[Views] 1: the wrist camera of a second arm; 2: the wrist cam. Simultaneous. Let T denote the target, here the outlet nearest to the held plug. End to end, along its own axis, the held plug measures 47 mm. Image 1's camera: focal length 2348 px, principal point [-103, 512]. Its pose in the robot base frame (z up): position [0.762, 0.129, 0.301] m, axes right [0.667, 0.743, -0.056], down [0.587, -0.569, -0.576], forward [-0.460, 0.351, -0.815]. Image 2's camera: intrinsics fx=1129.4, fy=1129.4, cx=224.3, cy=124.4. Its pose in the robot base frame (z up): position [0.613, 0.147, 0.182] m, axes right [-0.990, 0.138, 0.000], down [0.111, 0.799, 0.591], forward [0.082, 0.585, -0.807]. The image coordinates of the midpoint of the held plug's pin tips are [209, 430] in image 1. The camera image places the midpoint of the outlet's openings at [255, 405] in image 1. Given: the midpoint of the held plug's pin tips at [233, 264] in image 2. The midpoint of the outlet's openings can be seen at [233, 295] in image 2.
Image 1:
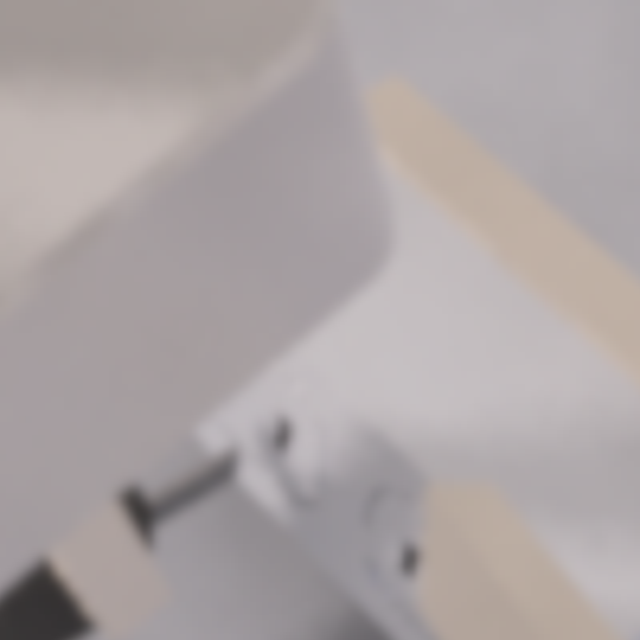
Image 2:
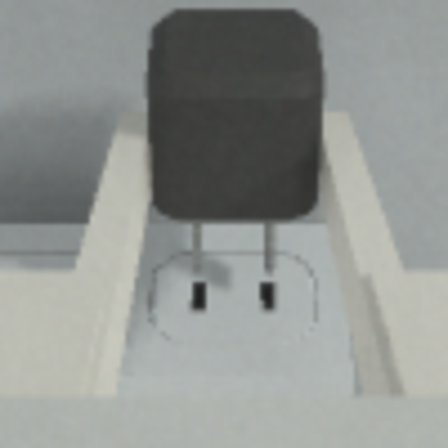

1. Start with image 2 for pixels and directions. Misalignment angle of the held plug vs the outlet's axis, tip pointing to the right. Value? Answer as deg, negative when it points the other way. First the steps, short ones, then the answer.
Tip at [233, 264]
30 mm back along its center line: [234, 129]
If it were straight, that would be at [234, 129]
The difference has a component of 0.0 px to the left
At about 6.13 px/mm, that's 0.0 / 6.13 = 0.0 mm
Its rear end leans asin(0.0 / 30) = 0° that way
=> 0
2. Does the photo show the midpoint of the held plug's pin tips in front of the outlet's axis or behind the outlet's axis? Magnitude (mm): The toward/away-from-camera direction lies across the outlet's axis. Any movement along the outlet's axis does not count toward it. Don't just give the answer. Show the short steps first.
Image 2: tip at [233, 264], outlet at [233, 295]
Image 1: tip at [209, 430], outlet at [255, 405]
Let g be the gap along the axis, d the offset away from image 2's camera, and s the offset to the right in image 2
s ≈ 0.0 mm
In image 2 it looks 5.5 mm out along the axis: 0.71 g + 0.71 d = 5.5
In image 1 it looks 7.3 mm out along the axis: 0.9 g + 0.37 d + 0.21 s = 7.3
Solving: g = 8.4 mm, d = -0.6 mm
=> In front, 0.6 mm
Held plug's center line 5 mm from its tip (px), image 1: [181, 447]
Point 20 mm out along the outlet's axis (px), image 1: [143, 472]
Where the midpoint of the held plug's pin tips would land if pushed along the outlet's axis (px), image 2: [233, 298]
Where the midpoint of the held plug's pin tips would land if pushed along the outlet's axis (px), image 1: [255, 402]
